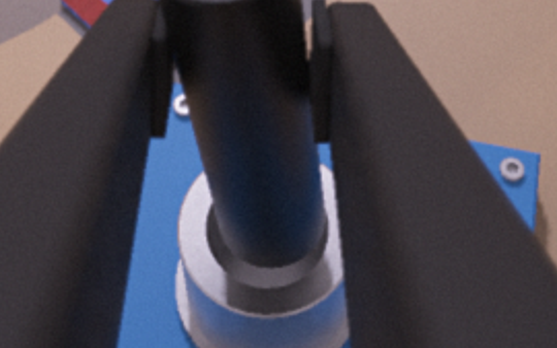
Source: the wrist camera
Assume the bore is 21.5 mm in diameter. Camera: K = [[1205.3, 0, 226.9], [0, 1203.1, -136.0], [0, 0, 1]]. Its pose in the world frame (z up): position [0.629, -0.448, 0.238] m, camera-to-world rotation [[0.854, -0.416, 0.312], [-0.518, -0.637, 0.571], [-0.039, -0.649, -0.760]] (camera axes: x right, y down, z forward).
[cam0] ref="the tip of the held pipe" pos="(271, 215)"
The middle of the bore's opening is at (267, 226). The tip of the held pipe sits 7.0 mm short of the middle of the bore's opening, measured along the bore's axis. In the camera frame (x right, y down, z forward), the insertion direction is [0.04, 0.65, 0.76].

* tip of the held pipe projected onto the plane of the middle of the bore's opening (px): (272, 233)
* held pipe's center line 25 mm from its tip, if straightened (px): (270, 145)
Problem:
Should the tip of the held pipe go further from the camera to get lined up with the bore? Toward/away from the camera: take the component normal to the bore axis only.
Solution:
yes
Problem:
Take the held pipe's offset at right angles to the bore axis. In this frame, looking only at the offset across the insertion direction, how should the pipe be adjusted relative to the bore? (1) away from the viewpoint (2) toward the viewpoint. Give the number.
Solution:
1
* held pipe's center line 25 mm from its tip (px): (258, 144)
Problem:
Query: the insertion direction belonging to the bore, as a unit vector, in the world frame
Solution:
[0.00, 0.00, -1.00]
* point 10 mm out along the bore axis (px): (266, 201)
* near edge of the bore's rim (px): (268, 287)
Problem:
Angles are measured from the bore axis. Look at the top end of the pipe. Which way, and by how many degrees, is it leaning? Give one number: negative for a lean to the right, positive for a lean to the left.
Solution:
+4°
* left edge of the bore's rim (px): (205, 228)
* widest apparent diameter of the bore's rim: 124 px
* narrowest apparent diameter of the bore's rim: 118 px
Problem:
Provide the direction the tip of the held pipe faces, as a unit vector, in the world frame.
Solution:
[0.05, -0.05, -1.00]
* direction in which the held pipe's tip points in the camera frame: [0.11, 0.65, 0.75]
